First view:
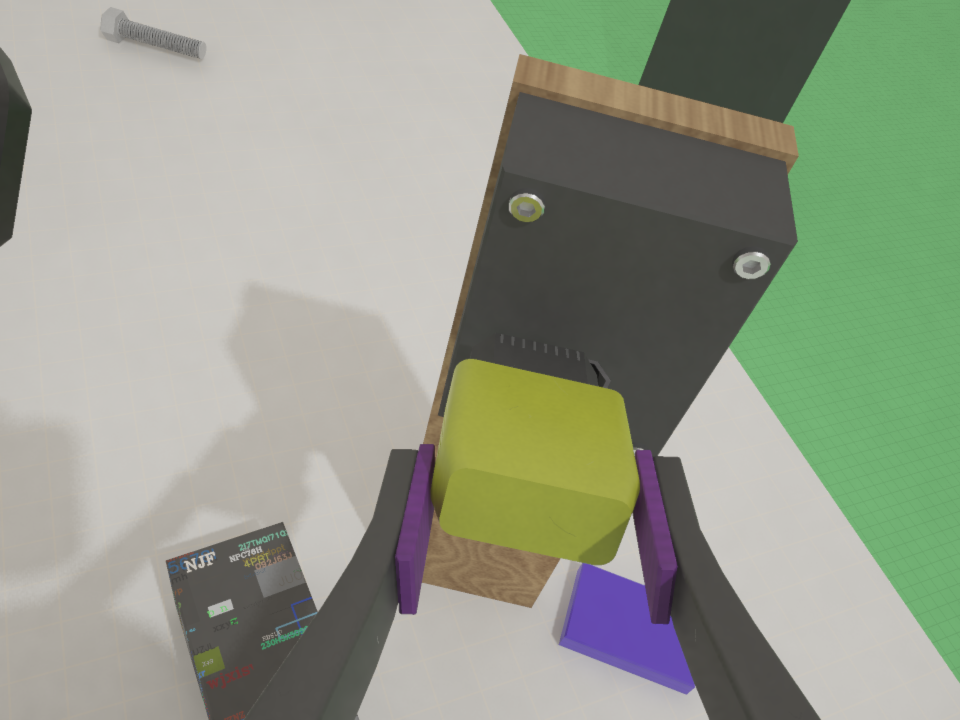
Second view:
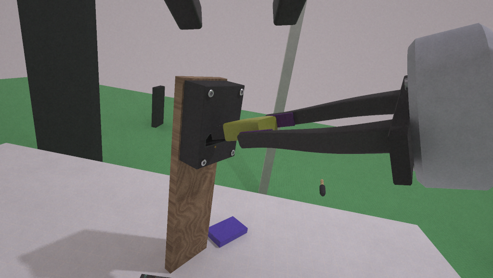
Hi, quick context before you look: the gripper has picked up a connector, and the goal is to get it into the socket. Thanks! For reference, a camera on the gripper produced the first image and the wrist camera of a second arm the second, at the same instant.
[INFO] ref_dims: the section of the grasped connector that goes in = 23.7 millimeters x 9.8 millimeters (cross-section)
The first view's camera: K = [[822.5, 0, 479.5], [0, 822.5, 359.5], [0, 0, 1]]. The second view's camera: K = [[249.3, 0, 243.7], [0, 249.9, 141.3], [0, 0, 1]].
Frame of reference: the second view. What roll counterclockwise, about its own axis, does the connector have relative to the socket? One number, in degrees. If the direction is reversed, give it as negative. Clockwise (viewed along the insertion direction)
1

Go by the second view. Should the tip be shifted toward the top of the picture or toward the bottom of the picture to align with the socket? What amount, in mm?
down, 6.9 mm

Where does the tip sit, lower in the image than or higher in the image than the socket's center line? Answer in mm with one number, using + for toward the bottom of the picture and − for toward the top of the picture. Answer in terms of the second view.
-6.9

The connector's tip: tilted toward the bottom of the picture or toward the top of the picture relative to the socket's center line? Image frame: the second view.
down

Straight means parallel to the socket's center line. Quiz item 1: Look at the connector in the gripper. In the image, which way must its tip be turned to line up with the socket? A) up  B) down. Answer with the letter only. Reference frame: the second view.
A

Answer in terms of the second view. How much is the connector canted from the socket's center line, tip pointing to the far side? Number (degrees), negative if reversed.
8

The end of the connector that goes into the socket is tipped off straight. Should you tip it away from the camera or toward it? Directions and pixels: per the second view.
toward

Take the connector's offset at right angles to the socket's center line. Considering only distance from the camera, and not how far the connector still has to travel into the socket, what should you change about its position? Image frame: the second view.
Move it farther from the camera
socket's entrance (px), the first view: (546, 369)
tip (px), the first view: (533, 364)
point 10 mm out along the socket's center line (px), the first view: (541, 408)
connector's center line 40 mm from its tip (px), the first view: (534, 494)
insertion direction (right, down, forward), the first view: [0.15, -0.74, 0.65]
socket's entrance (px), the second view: (216, 138)
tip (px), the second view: (220, 131)
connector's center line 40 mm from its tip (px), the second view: (262, 126)
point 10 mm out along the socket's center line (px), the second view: (224, 141)
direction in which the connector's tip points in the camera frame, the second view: [-0.80, 0.05, 0.60]
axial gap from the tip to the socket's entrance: 7.9 mm
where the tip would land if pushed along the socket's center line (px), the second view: (213, 128)
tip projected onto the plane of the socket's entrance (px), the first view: (538, 334)
